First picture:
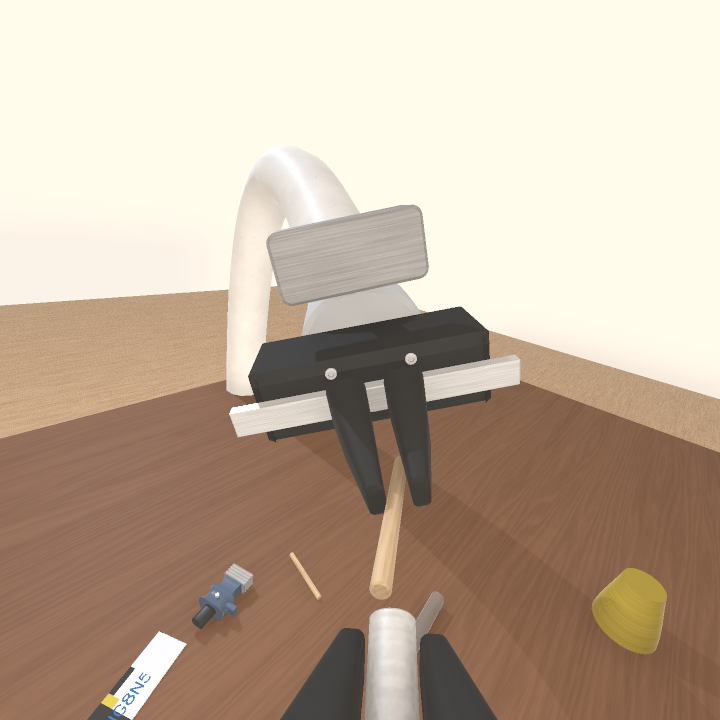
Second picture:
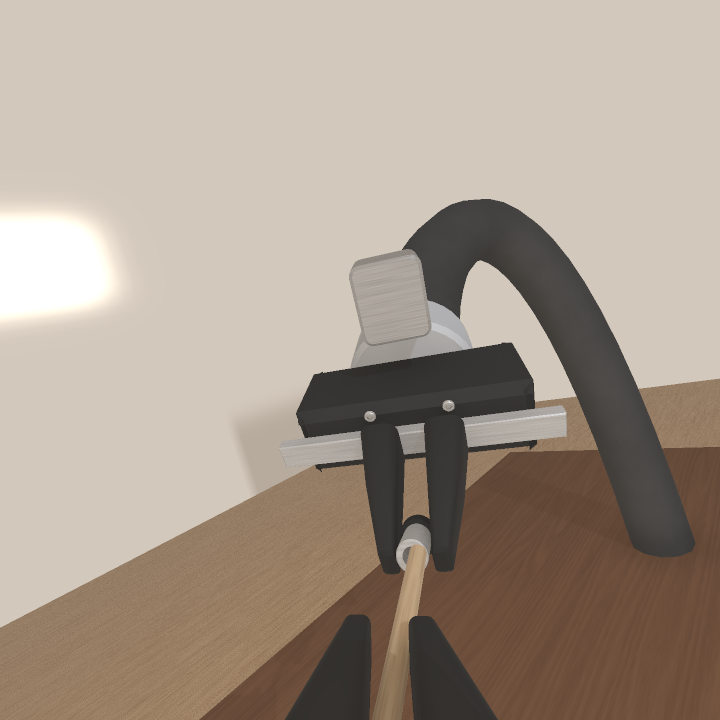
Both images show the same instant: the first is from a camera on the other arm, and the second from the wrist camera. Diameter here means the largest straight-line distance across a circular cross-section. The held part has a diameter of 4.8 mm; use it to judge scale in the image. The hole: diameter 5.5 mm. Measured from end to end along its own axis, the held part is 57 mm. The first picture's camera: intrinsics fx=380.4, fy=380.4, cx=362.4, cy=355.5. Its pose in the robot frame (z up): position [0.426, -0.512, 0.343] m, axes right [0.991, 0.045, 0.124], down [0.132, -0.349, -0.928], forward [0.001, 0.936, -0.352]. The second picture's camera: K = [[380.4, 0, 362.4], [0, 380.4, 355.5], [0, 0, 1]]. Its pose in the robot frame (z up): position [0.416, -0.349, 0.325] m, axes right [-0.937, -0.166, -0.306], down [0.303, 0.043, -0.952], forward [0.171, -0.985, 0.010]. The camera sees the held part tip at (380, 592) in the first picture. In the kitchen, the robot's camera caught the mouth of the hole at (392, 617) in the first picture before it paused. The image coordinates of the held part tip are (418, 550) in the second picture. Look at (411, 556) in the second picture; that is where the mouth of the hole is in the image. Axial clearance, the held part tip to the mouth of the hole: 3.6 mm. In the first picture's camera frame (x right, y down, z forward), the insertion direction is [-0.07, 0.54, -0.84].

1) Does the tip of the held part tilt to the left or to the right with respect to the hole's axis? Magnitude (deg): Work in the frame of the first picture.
Left, 6 degrees

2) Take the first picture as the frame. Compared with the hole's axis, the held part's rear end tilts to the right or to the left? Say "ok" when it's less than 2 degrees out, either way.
Right

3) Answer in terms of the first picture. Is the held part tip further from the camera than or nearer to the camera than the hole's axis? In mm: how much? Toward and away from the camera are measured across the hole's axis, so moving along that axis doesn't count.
Nearer, 2 mm

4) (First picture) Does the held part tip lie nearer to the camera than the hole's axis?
Yes

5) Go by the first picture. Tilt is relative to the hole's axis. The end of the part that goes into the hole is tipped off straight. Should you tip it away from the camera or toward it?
away

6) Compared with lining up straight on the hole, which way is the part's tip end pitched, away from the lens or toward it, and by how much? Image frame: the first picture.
Toward the lens, 20°
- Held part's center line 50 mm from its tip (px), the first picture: (399, 471)
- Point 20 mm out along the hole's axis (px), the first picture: (392, 528)
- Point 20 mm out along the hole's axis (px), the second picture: (403, 585)
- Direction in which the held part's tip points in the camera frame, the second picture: [0.27, -0.19, 0.94]
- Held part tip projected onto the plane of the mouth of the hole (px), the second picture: (419, 546)
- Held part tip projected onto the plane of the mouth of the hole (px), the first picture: (379, 611)

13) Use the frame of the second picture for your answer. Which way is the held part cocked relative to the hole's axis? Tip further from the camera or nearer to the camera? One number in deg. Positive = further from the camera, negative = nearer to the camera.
-21

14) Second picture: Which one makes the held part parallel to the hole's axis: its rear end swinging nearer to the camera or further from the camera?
Nearer
